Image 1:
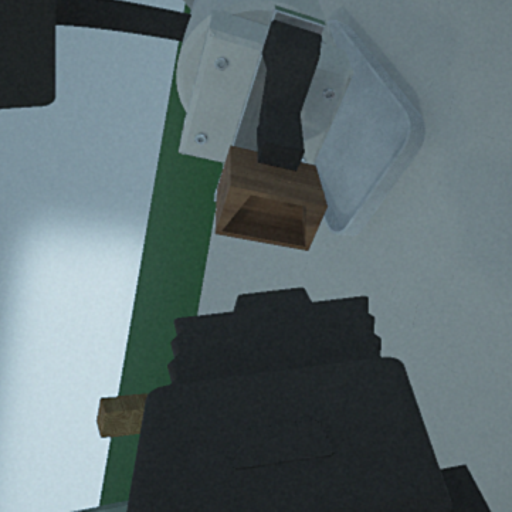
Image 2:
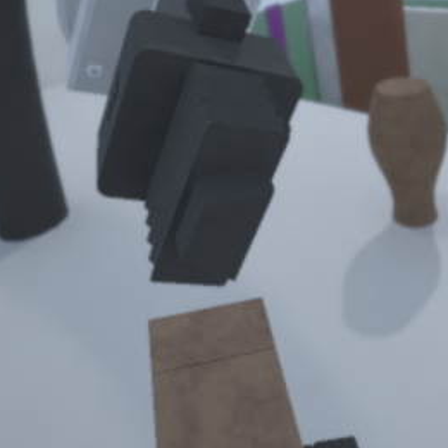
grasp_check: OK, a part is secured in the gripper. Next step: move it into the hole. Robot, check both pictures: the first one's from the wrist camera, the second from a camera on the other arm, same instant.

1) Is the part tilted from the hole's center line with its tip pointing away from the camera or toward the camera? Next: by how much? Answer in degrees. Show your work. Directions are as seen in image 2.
Tip at (223, 237)
50 mm back along its center line: (192, 105)
If it were straight, that would be at (194, 107)
The difference has a component of 2.2 px toward the camera
At about 3.0 px/mm, that's 2.2 / 3.0 = 0.7 mm
Its tail end leans asin(0.7 / 50) = 1° that way, so its tip points away from the camera
Final answer: Away, 1°

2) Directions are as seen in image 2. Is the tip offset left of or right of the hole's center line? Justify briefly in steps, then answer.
Tip at (223, 237), hole at (212, 369)
Gap along the axis ≈ 28.5 mm
Pushed straight in, it lands at (252, 361)
Its miss has a component of 40.9 px right
Scale that way ≈ 6.15 px/mm
Offset = 40.9 / 6.15 = 6.7 mm
Final answer: Right

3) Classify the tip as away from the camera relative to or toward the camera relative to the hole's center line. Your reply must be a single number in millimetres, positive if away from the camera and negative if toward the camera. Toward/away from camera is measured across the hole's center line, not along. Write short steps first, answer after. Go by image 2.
Image 2: tip at (223, 237), hole at (212, 369)
Image 1: tip at (273, 310), hole at (271, 220)
Let g be the gap along the axis, d the offset away from image 2's camera, and s the offset to the right in image 2
s ≈ 6.7 mm
In image 2 it looks 23.3 mm out along the axis: 0.83 g - 0.56 d + 0.02 s = 23.3
In image 1 it looks -2.2 mm across the axis (right is positive): 0.89 d - 0.45 s = -2.2
Solving: g = 28.5 mm, d = 0.9 mm
Final answer: +0.9

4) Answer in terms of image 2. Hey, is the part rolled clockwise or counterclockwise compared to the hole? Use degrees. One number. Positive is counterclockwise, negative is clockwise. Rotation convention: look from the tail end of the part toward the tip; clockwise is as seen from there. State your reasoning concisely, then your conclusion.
Across its tip, its midline runs from (192, 234) to (253, 239)
Matched to the hole, that would run from (191, 243) to (255, 231)
So it's rolled about 21° counterclockwise
Final answer: +21
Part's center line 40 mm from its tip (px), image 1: (287, 474)
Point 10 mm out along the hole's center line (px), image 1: (274, 242)
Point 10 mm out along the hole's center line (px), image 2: (203, 317)
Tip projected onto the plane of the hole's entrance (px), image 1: (266, 238)
